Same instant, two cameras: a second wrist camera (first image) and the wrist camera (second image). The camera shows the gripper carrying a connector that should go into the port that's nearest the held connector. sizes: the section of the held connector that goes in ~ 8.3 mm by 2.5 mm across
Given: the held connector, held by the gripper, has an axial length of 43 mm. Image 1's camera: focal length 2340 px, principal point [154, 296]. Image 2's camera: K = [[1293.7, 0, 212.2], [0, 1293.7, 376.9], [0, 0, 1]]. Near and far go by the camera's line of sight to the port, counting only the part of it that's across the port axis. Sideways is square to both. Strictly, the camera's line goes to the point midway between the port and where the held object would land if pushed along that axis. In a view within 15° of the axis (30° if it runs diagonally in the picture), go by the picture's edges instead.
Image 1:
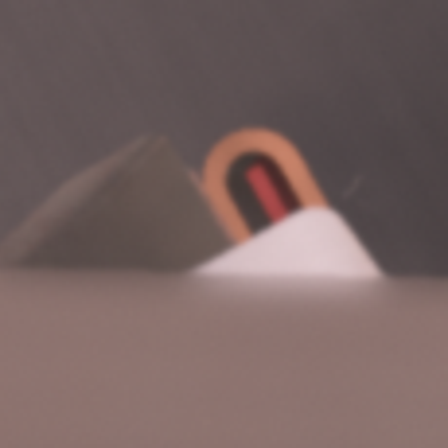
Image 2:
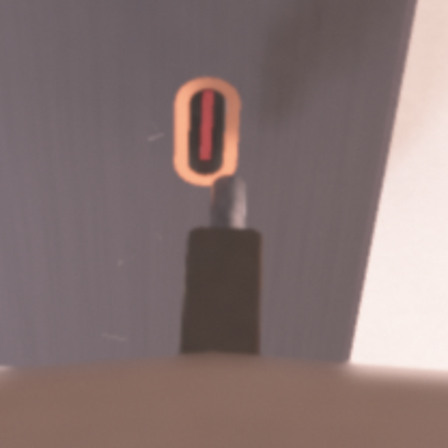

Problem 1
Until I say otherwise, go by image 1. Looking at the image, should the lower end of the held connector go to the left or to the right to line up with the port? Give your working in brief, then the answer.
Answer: Tip at [209, 246], port at [285, 234]
Gap along the axis ≈ 6.6 mm
Pushed straight in, it lands at [231, 213]
Its miss has a component of 56.6 px to the left
Scale that way ≈ 21.53 px/mm
Offset = 56.6 / 21.53 = 2.6 mm
So: Right
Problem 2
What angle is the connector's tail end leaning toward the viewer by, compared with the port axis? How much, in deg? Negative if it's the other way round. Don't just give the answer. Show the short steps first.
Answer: If it were straight, the connector would be seen about 16° from end-on
It's seen about 14° from end-on
Its tail end leans 16 - 14 = 2° toward the viewer, so its tip points away from the viewer
So: 2
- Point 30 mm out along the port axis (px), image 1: [173, 436]
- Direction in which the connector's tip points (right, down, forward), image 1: [0.16, -0.23, 0.96]
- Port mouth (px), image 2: [206, 133]
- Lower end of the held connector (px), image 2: [228, 213]
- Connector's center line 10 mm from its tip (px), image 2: [223, 315]
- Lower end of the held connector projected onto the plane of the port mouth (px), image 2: [228, 154]
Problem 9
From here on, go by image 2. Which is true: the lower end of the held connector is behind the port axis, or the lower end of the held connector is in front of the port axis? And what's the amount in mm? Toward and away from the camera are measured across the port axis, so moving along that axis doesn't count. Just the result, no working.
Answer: Behind, 2.1 mm
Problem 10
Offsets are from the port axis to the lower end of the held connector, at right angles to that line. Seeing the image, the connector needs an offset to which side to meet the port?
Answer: The left
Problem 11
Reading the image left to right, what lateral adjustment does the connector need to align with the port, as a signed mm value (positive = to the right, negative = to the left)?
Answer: -1.7 mm
